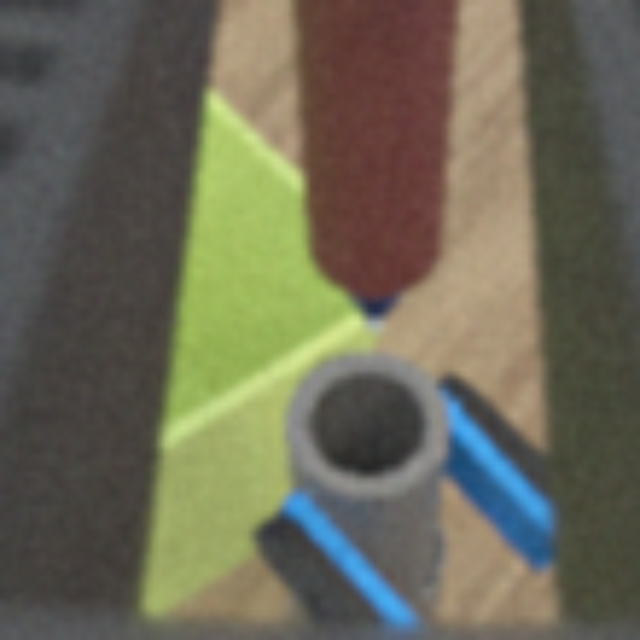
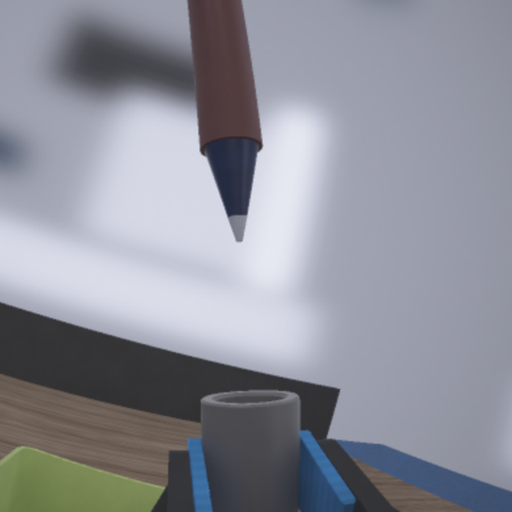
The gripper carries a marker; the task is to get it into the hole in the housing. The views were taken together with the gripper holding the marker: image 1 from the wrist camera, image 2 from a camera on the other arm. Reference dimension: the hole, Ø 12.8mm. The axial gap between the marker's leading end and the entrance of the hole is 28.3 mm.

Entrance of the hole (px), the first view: (367, 421)
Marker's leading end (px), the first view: (374, 324)
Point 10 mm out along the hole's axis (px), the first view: (368, 383)
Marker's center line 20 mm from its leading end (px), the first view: (374, 226)
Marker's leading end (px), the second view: (239, 241)
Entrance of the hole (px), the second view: (250, 397)
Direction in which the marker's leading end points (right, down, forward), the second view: [0.05, 0.98, -0.19]
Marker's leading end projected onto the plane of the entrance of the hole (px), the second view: (245, 398)
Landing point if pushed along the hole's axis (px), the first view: (371, 439)
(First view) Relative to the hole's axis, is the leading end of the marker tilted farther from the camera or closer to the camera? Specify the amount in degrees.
1° farther
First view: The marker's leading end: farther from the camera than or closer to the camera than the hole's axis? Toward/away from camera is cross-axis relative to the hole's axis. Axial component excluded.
Closer
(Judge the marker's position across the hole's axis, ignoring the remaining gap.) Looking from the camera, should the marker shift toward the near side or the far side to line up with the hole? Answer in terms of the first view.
Far side
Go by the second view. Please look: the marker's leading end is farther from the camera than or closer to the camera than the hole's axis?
Closer
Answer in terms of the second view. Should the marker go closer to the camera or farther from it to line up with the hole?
Farther
